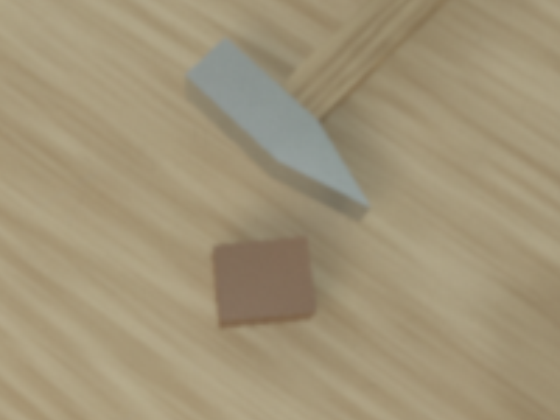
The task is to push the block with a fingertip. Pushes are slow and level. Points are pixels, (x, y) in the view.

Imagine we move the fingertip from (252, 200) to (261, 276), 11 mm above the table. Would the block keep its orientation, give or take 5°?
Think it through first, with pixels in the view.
In the view, it goes mostly down.
The center of mass is at (261, 283).
The push's line passes through the center of mass.
Pushing down, through the center of mass, slides it with almost no turn.
Answer: Yes
